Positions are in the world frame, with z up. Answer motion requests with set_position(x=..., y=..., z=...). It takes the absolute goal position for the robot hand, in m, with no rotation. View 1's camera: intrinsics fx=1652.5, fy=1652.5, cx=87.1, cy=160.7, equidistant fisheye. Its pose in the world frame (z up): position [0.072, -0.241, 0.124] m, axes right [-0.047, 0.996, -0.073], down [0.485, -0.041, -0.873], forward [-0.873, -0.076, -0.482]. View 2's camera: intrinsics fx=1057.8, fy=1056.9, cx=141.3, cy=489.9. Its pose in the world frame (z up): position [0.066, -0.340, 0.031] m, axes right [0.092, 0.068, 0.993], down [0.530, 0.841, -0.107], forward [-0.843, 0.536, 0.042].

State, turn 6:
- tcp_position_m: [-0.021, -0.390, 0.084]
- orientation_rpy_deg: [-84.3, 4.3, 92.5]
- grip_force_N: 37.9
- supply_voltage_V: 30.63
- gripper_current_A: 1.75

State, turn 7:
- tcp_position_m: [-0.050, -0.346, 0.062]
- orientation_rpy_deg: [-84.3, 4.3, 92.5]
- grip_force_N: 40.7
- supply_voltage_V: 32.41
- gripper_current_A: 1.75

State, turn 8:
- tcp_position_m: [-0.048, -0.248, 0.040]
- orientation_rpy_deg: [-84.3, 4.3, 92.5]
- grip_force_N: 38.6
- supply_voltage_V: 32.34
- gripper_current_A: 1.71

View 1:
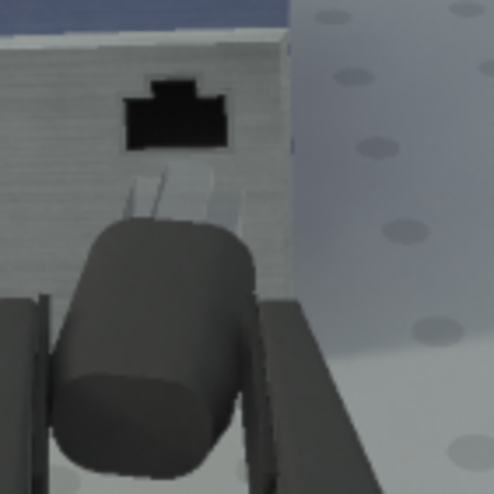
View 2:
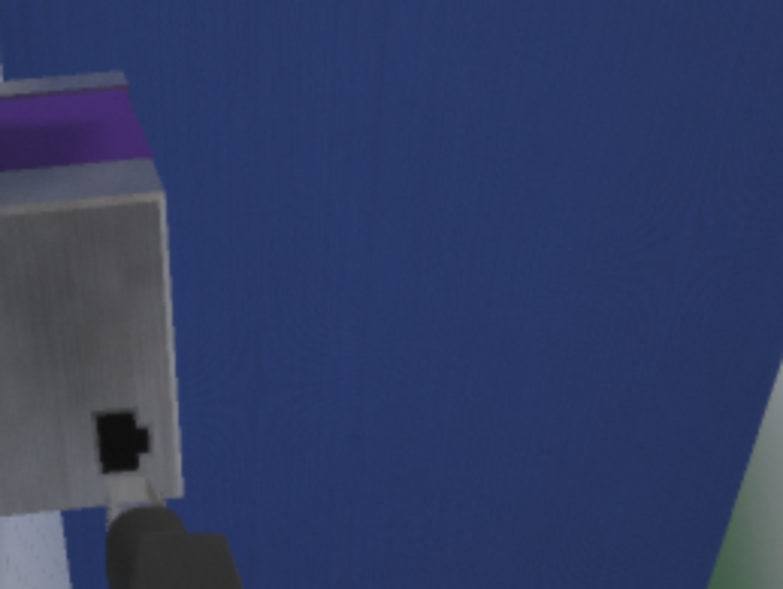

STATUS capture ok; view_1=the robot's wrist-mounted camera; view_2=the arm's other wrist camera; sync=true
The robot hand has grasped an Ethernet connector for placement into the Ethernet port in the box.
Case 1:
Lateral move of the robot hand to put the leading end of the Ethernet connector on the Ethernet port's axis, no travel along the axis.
set_position(x=-0.048, y=-0.250, z=0.040)
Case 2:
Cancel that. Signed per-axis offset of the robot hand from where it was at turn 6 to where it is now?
[-0.027, 0.142, -0.044]
